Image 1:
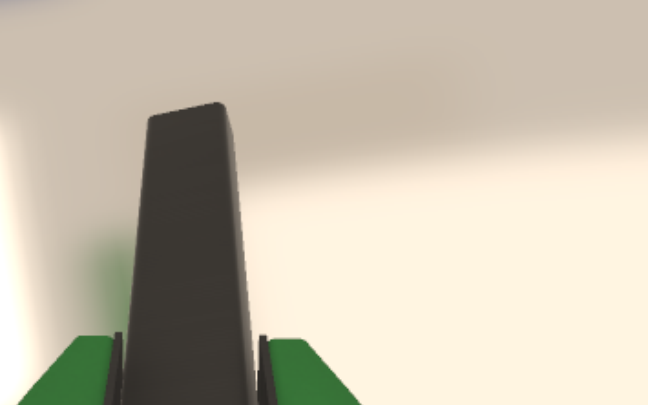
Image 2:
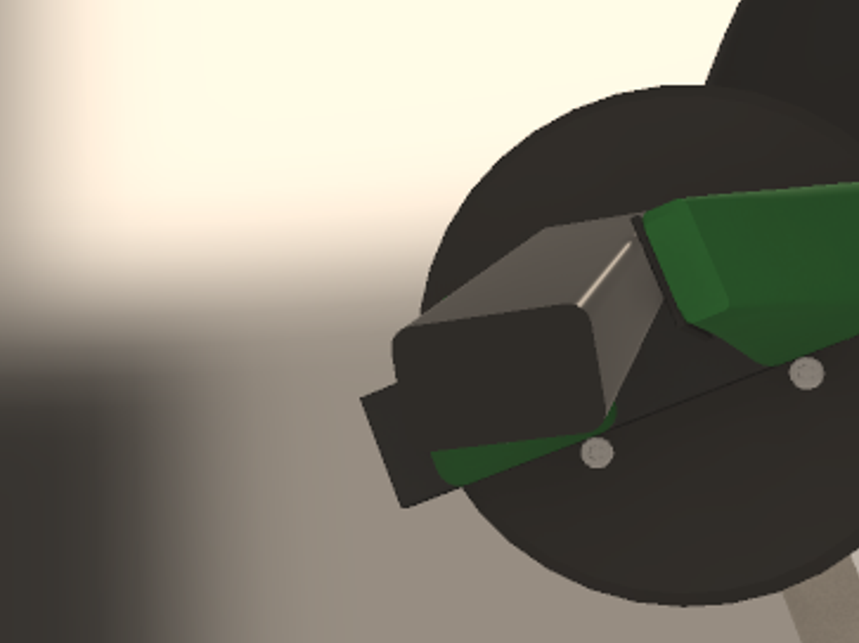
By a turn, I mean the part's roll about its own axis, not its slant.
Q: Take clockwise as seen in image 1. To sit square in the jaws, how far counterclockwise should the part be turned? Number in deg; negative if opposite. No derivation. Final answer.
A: -14
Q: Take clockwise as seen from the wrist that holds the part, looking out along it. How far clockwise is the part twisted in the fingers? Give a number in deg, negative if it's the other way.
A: -14
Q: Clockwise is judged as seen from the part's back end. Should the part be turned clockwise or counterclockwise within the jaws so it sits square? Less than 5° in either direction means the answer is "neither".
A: Clockwise
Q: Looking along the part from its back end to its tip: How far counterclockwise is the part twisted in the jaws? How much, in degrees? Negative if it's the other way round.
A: 14
